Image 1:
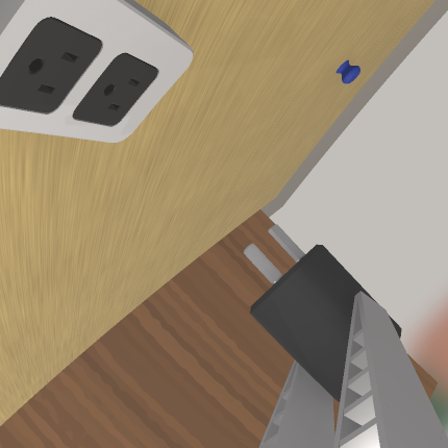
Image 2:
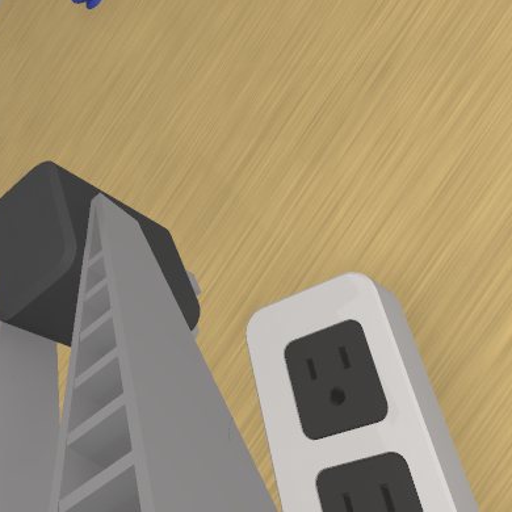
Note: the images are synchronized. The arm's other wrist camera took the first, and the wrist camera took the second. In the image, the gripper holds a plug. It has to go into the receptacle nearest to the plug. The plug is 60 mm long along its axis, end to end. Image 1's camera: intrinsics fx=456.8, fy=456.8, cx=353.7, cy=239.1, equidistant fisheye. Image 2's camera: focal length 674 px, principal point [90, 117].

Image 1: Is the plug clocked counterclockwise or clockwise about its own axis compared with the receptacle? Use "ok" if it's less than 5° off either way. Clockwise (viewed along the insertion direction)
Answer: counterclockwise

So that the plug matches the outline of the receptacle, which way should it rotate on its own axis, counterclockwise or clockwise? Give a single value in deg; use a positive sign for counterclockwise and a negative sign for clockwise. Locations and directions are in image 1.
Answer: -13

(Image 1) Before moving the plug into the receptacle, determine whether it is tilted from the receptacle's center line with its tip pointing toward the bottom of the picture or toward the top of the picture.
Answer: up

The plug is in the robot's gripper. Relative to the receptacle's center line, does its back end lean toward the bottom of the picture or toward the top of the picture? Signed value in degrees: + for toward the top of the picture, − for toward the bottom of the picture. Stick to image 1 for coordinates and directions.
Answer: -2

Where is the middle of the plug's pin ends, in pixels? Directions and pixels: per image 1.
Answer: [254, 242]

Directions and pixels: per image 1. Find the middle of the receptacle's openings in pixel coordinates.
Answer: [117, 92]

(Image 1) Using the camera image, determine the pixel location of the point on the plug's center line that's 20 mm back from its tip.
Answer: [294, 284]

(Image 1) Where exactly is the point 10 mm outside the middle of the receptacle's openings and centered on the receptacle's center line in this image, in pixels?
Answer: [132, 108]

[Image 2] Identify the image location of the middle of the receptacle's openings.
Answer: [331, 378]

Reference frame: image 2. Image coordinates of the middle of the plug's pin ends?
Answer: [185, 313]

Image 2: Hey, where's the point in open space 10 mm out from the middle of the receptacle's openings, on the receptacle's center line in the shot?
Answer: [316, 371]

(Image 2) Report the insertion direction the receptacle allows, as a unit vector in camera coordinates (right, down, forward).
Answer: [0.71, 0.44, 0.56]

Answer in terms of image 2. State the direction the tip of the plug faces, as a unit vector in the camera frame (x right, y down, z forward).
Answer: [0.68, 0.46, 0.57]

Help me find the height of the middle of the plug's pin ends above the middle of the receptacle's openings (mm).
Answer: 79.7

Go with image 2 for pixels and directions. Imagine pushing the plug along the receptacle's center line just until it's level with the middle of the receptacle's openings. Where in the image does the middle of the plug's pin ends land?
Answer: [334, 379]

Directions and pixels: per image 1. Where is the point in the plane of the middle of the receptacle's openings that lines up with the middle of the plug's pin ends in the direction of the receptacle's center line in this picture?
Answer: [115, 94]
